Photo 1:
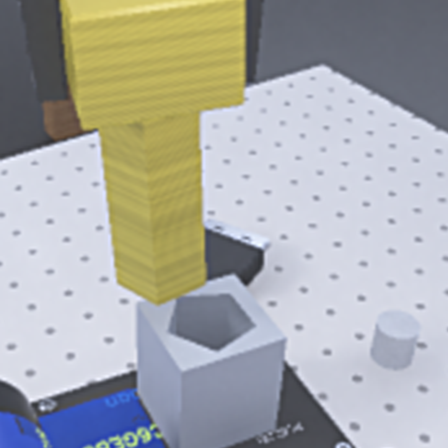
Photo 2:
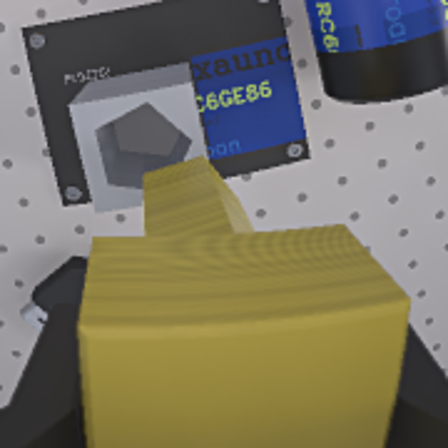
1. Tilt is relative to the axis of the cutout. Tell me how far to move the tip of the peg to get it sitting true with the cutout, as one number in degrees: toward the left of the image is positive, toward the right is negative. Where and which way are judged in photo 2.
-4°
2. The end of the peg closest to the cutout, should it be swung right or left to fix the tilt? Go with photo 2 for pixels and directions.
It should be swung right.
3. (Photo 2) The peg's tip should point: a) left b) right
b
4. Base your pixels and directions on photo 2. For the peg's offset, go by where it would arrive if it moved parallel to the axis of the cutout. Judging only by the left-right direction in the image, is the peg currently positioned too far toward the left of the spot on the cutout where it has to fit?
No
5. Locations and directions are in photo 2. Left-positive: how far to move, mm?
13 mm
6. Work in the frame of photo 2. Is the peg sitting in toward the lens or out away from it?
out
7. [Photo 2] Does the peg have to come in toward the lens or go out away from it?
in
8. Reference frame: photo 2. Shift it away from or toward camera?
Toward
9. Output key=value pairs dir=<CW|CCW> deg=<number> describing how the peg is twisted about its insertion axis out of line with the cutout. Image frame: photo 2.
dir=CW deg=12
